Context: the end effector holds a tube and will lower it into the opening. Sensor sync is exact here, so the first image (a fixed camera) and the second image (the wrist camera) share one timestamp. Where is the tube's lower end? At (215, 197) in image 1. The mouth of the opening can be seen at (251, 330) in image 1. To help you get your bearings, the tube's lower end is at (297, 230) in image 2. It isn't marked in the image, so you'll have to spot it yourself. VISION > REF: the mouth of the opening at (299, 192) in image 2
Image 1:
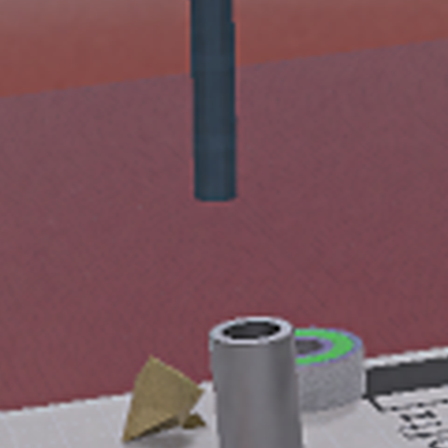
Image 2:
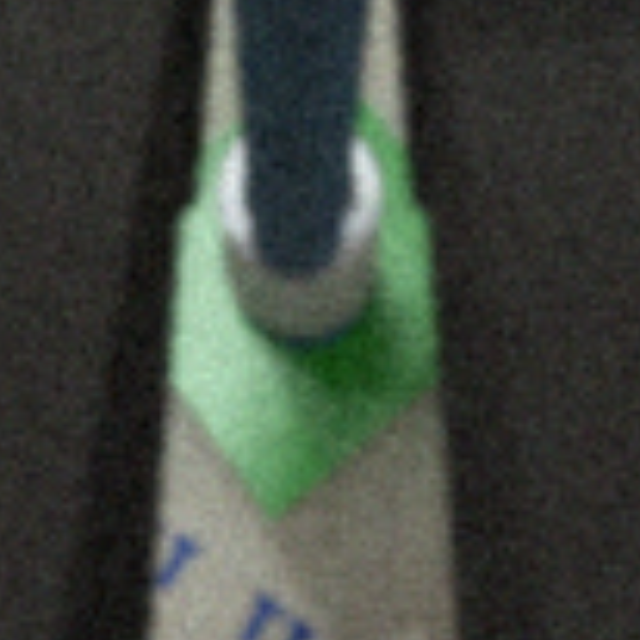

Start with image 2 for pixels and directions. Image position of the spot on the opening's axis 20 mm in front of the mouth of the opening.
(299, 166)

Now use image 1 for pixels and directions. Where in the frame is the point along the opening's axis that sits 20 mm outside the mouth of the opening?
(243, 231)

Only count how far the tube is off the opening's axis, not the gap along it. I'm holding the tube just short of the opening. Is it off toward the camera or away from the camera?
It's off toward the camera.

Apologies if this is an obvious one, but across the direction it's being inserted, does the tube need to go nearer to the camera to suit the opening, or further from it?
further

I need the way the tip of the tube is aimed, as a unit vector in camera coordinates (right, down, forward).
[0.04, 0.98, 0.20]

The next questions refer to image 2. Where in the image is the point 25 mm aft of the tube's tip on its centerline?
(298, 168)

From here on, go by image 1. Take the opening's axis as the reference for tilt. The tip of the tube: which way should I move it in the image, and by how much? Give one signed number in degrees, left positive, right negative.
-4°

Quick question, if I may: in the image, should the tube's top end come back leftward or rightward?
It should come back 4° leftward.

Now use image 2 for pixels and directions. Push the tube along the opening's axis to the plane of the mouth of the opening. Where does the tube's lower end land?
(297, 260)

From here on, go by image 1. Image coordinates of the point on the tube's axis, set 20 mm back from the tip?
(213, 93)

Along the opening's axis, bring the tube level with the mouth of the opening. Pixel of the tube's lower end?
(228, 339)

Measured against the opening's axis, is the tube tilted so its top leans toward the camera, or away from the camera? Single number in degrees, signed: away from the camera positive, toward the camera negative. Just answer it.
+3

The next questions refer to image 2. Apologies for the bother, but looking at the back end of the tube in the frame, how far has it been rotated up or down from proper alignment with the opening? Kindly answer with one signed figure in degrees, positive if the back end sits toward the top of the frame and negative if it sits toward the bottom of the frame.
+5°

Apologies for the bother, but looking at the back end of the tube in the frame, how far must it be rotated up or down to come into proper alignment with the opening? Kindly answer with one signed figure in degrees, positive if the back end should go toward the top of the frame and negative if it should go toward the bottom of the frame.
-5°
